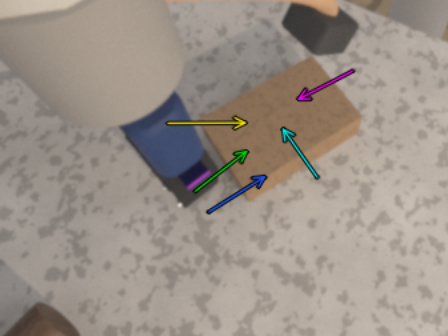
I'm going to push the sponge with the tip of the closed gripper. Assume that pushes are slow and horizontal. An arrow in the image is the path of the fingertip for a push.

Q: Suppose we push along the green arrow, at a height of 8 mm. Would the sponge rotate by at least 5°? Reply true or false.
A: false
